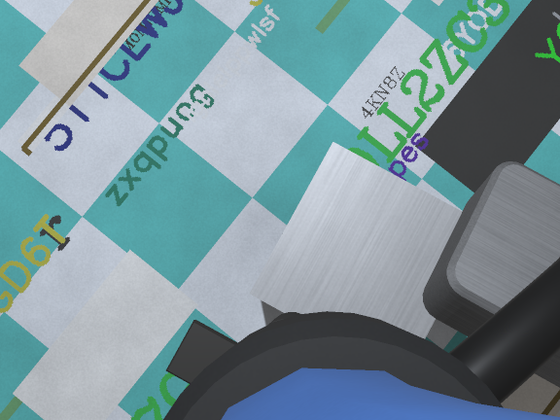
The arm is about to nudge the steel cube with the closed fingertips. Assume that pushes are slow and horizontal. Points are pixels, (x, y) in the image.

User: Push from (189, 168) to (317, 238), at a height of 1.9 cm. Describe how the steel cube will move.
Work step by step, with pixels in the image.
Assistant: In the image, it goes mostly right.
The center of mass is at (362, 261).
The push's line passes through the center of mass.
Pushing right, through the center of mass, slides it with almost no turn.
Answer: It slides along with almost no turn.
